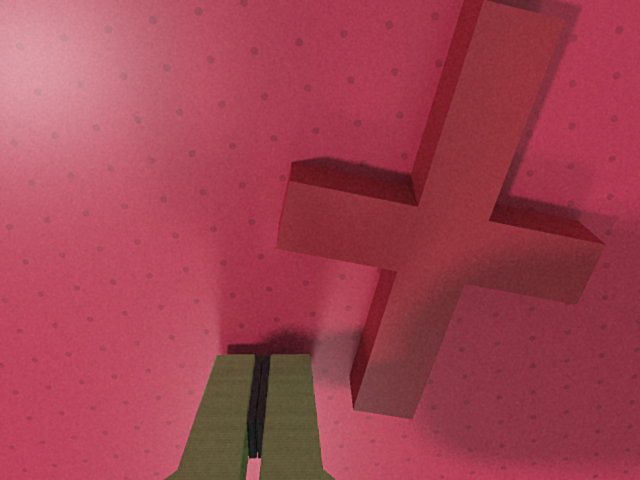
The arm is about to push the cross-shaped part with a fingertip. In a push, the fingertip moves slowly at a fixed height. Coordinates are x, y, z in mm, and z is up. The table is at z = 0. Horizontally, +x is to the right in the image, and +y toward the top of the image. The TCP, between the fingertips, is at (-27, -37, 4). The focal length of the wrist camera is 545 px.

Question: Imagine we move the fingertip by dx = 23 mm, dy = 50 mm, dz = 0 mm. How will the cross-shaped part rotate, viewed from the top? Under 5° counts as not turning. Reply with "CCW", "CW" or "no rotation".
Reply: CW
